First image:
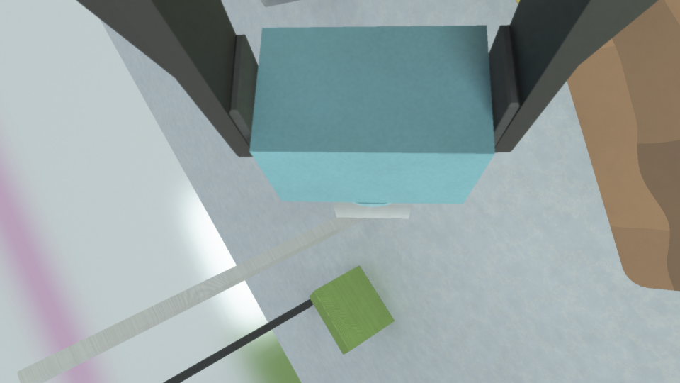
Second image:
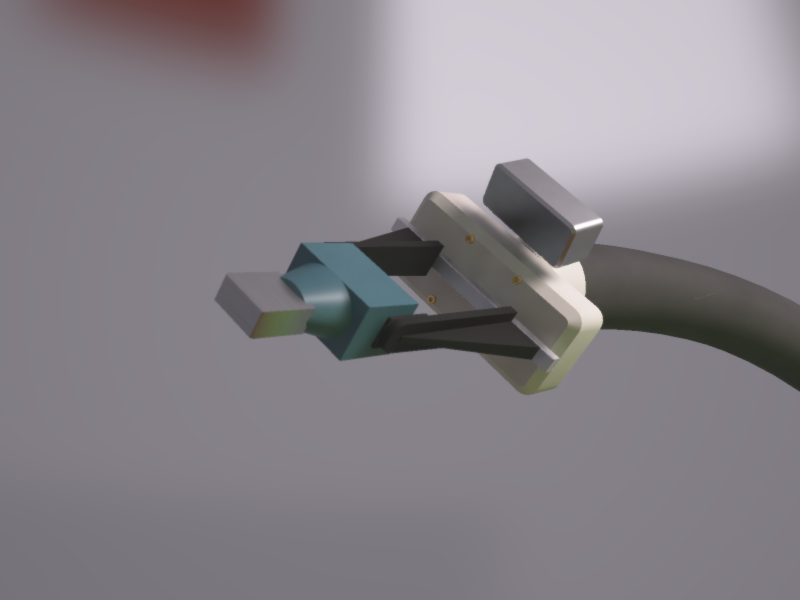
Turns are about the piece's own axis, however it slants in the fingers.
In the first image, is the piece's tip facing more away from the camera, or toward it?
away

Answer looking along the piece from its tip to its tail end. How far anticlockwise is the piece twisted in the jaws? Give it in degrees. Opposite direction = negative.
2

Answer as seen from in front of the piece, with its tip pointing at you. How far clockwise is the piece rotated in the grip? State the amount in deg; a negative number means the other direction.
-2
